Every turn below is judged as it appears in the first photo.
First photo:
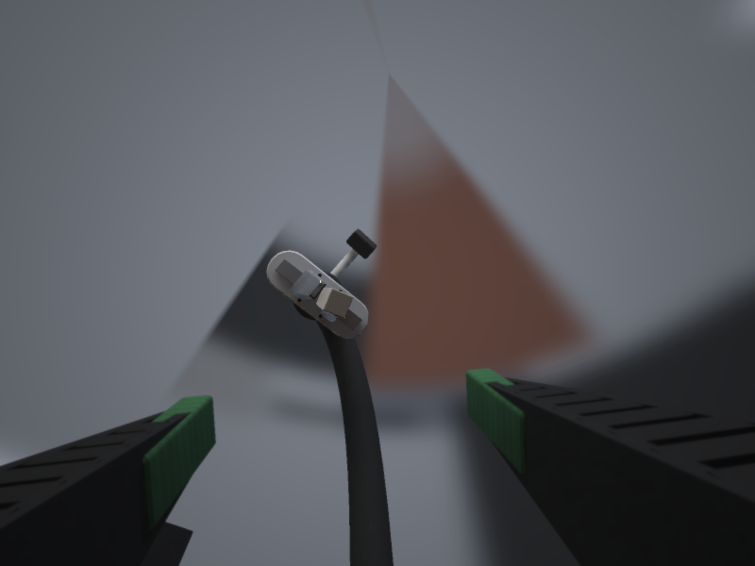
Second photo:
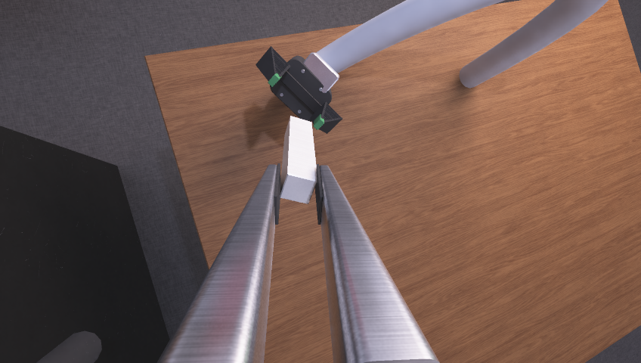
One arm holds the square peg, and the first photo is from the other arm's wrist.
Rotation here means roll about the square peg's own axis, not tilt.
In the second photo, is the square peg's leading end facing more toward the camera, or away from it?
Away
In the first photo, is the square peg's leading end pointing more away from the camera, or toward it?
Toward
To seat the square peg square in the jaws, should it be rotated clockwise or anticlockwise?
Clockwise
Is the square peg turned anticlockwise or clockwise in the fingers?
Anticlockwise
